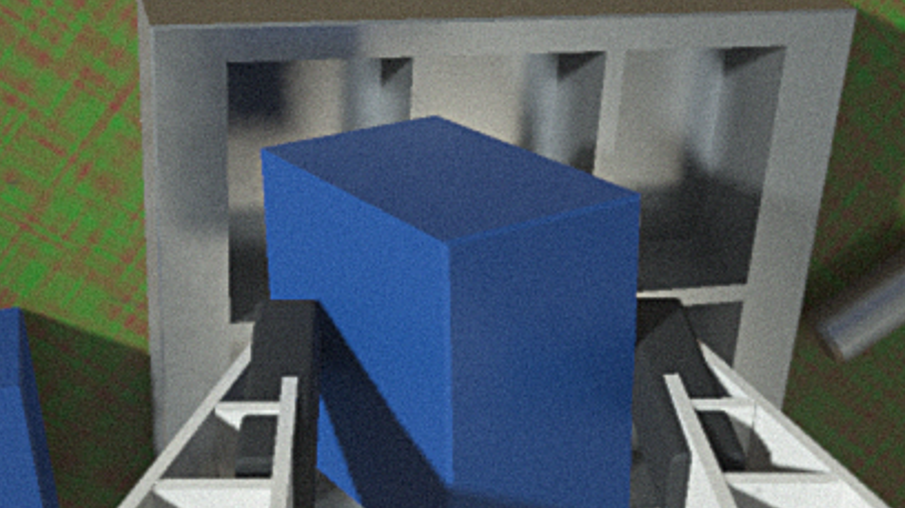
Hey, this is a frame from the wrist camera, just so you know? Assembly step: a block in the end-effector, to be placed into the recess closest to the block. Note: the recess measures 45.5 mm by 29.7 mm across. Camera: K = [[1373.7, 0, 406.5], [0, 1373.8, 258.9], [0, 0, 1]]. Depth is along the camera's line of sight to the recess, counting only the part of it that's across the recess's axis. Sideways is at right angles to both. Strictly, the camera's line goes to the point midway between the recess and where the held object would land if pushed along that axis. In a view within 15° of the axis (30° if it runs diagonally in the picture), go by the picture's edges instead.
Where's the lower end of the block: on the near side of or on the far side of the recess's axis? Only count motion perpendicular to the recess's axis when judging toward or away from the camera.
Far side

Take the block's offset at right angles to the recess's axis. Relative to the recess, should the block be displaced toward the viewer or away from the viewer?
Toward the viewer

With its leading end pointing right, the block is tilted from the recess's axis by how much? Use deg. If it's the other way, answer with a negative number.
-18

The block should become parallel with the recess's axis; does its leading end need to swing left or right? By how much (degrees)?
18° right

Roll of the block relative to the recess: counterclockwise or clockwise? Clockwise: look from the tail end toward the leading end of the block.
Counterclockwise

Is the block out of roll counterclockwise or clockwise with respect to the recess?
Counterclockwise
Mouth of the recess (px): (318, 193)
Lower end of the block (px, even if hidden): (355, 274)
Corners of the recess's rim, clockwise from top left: (226, 62), (413, 56), (400, 310), (229, 323)
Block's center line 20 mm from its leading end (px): (427, 318)
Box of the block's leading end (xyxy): [262, 118, 435, 429]
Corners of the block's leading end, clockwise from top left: (262, 150), (430, 118), (435, 382), (281, 429)
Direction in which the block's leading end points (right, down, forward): [-0.52, -0.29, 0.80]
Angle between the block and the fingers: 31°
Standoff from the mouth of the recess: 26 mm
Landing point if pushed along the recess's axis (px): (321, 206)
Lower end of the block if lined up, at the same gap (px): (352, 260)
